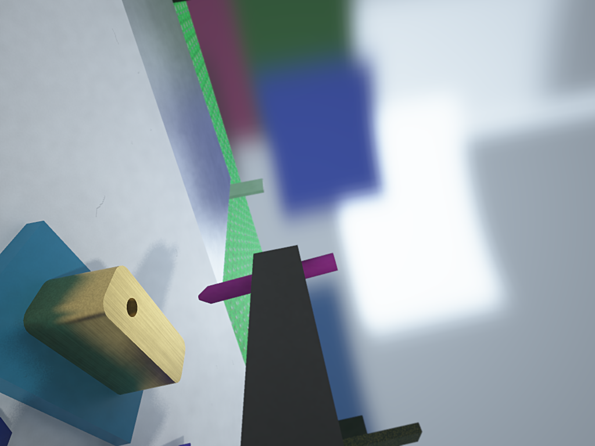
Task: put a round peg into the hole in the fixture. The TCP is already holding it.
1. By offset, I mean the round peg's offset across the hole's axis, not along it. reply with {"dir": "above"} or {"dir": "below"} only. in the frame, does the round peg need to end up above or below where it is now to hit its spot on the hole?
{"dir": "above"}
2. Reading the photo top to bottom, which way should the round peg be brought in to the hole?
Toward the top
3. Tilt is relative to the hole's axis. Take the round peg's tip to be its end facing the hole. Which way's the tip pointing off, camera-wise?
Away from the camera.
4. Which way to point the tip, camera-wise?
Toward the camera.
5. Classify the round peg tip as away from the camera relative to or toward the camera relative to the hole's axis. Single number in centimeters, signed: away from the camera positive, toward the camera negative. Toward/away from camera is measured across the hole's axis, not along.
0.05
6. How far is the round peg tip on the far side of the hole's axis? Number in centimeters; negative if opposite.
0.05
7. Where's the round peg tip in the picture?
[199, 297]
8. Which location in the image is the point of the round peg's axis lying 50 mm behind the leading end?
[322, 264]
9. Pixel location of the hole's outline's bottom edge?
[133, 317]
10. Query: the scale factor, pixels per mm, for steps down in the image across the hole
2.6
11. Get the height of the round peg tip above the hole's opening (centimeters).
2.58 cm
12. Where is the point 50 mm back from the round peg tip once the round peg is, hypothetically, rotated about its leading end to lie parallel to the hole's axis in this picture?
[324, 272]
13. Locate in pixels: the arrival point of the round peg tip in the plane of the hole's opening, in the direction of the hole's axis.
[133, 310]
